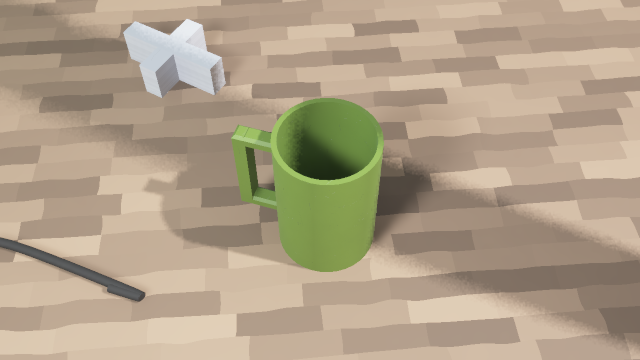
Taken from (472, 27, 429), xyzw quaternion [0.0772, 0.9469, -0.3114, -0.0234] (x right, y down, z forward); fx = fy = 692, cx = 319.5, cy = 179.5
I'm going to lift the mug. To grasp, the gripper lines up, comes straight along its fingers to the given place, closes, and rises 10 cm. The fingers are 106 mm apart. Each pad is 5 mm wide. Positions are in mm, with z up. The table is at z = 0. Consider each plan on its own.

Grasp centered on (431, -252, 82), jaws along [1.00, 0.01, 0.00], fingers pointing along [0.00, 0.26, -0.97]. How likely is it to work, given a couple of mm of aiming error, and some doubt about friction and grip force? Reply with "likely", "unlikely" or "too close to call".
likely

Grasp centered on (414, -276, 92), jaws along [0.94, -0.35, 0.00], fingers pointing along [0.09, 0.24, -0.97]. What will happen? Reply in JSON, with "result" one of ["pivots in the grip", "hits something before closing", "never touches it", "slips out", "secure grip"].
{"result": "never touches it"}

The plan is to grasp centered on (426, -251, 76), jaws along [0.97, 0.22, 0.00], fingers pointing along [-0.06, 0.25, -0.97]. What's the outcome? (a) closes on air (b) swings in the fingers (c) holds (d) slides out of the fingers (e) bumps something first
c

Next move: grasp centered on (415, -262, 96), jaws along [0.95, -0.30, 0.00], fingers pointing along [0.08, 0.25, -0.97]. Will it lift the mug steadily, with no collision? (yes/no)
no

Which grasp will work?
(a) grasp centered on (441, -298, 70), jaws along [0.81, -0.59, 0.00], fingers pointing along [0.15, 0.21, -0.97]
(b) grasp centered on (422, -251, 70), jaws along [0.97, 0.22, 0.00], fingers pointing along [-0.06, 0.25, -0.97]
(b)
